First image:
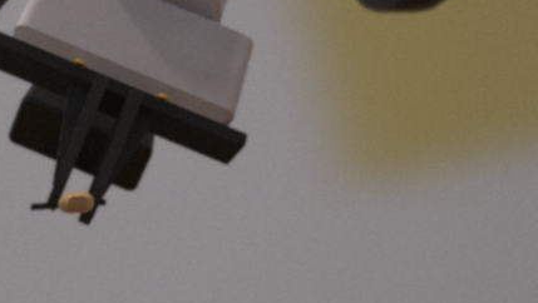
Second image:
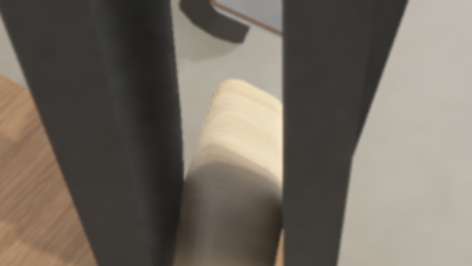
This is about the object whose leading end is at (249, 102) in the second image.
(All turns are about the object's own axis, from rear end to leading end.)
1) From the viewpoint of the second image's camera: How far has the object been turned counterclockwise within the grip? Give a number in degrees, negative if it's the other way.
-26.2
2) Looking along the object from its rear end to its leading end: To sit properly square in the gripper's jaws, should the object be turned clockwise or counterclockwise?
counterclockwise
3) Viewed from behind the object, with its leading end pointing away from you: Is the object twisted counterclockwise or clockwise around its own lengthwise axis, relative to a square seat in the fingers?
clockwise
